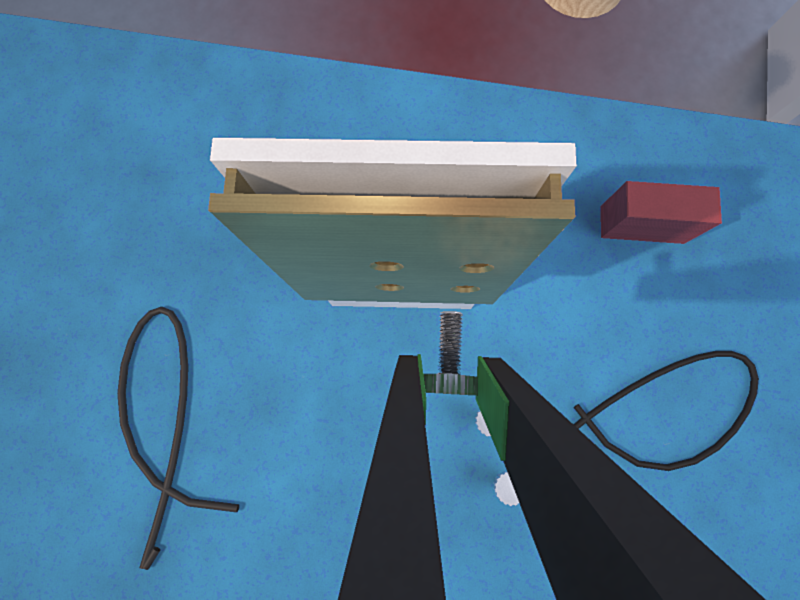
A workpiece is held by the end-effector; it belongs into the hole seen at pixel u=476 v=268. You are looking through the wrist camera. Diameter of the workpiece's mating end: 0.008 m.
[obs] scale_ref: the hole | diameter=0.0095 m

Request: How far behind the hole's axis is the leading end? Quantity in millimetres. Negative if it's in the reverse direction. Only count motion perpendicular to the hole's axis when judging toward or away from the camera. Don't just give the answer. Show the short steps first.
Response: Leading end at [451, 313], hole at [476, 268]
Gap along the axis ≈ 19.2 mm
Pushed straight in, it lands at [451, 258]
Its miss has a component of 9.8 px toward the viewer
Scale that way ≈ 0.8 px/mm
Offset = 9.8 / 0.8 = 12.2 mm
Answer: -12.2
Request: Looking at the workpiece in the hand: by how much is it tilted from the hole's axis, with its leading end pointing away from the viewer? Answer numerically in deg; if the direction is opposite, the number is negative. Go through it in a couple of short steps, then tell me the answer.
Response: If it were straight, the workpiece would be seen about 80° from end-on
It's seen about 80° from end-on
Its rear end leans 80 - 80 = 0°
Answer: 0
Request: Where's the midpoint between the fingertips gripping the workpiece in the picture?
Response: [448, 377]
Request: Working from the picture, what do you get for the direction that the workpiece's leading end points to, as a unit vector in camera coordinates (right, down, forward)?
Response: [0.06, -0.98, 0.19]
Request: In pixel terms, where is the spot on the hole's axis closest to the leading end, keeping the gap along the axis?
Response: [476, 319]
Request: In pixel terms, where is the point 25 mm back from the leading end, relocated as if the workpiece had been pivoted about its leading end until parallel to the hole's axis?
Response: [451, 388]
